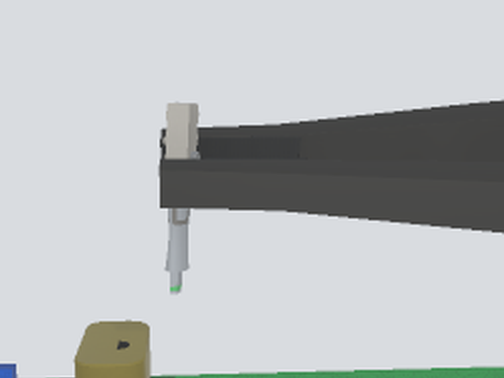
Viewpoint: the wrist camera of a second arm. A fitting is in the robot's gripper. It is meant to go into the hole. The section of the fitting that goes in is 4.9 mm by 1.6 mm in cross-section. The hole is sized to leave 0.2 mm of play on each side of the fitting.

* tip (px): (176, 292)
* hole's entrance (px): (123, 345)
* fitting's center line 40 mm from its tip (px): (182, 119)
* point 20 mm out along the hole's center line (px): (119, 249)
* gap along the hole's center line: 3.0 mm
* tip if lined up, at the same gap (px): (122, 331)
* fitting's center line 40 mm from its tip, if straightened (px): (173, 119)
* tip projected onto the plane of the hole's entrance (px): (176, 304)
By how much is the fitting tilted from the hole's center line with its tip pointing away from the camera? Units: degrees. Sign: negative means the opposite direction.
0.7
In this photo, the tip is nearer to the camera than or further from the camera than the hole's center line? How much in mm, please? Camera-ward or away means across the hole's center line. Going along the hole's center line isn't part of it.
further, 31.7 mm
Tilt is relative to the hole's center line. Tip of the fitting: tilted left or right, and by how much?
Left by 2.9°
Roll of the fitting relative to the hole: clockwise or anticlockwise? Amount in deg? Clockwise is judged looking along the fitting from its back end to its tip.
Can't tell exactly from this view: somewhere between 42.0° clockwise and 6.0° anticlockwise. A closer look or another angle would help.
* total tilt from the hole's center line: 3.0°
